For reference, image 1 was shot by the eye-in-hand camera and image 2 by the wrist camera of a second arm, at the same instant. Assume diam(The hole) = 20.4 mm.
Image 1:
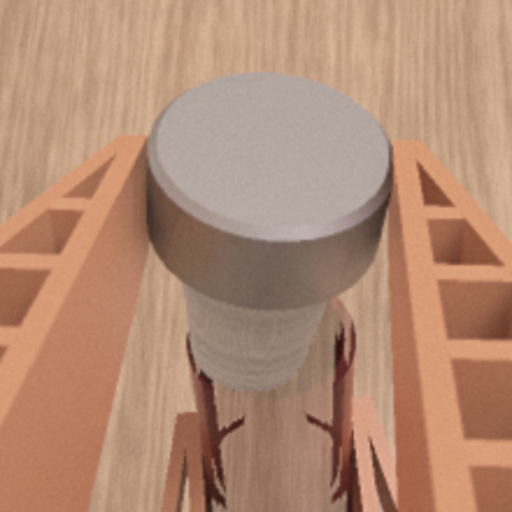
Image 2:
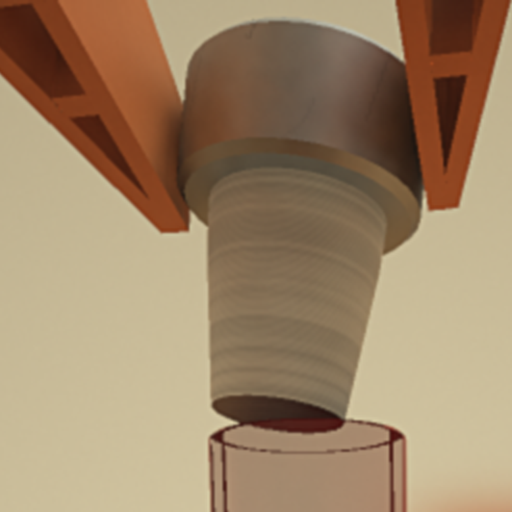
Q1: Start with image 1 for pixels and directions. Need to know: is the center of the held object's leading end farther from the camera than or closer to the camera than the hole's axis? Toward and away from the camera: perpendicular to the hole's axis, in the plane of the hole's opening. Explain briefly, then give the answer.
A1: Image 1: tip at [248, 344], hole at [271, 336]
Image 2: tip at [278, 415], hole at [307, 437]
Let g be the gap along the axis, d the offset away from image 1's camera, and s the offset to the right in image 1
s ≈ -3.1 mm
In image 1 it looks -0.9 mm out along the axis: 0.57 g + 0.82 d + 0.02 s = -0.9
In image 2 it looks 2.5 mm out along the axis: 0.98 g - 0.17 d + 0.02 s = 2.5
Solving: g = 2.2 mm, d = -2.5 mm
So: closer
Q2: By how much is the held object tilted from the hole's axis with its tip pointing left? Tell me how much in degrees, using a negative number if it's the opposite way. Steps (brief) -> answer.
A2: Tip at [248, 344]
30 mm back along its center line: [268, 182]
If it were straight, that would be at [237, 195]
The difference has a component of 32.6 px right
At about 8.73 px/mm, that's 32.6 / 8.73 = 3.7 mm
Its tail end leans asin(3.7 / 30) = 7° that way, so its tip points left
So: 7
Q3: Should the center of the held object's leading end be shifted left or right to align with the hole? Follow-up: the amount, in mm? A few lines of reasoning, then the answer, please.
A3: Tip at [248, 344], hole at [271, 336]
Gap along the axis ≈ 2.1 mm
Pushed straight in, it lands at [249, 353]
Its miss has a component of 22.9 px left
Scale that way ≈ 7.27 px/mm
Offset = 22.9 / 7.27 = 3.1 mm
So: right, 3.1 mm
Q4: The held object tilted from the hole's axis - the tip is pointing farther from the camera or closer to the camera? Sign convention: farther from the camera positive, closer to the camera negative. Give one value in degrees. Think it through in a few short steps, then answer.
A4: Tip at [248, 344]
30 mm back along its center line: [268, 182]
If it were straight, that would be at [237, 195]
The difference has a component of 12.7 px farther from the camera
At about 6.44 px/mm, that's 12.7 / 6.44 = 2.0 mm
Its tail end leans asin(2.0 / 30) = 4° that way, so its tip points closer to the camera
So: -4
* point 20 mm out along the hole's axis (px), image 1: [266, 244]
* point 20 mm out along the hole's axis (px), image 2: [303, 259]
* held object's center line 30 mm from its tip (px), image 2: [305, 148]
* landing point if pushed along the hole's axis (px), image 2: [278, 434]
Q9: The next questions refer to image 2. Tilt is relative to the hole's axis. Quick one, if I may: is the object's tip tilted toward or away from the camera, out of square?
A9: Toward
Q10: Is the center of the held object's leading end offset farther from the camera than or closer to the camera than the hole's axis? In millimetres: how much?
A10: closer, 2.1 mm
